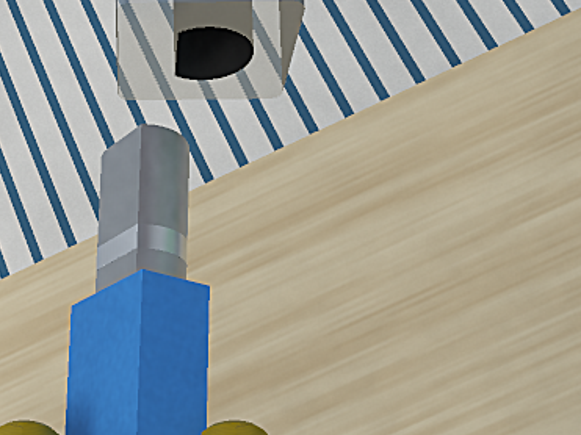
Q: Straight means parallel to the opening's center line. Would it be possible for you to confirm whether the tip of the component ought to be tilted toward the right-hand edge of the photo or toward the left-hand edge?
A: It ought to be tilted toward the left-hand edge.
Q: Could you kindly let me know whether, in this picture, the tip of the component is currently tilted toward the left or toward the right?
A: The tip is tilted toward the right.
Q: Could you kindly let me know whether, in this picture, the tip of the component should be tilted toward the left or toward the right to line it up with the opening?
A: The tip should be tilted toward the left.
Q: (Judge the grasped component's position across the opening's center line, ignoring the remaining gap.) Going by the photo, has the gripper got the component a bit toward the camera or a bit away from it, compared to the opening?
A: A bit away from the camera, 1.2 mm.
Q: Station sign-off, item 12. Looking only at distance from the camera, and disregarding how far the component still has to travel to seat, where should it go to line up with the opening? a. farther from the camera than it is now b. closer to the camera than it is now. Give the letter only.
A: b
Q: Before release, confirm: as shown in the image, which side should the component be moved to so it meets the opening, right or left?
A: Right
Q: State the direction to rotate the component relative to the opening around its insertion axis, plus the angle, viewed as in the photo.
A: counterclockwise, 32°
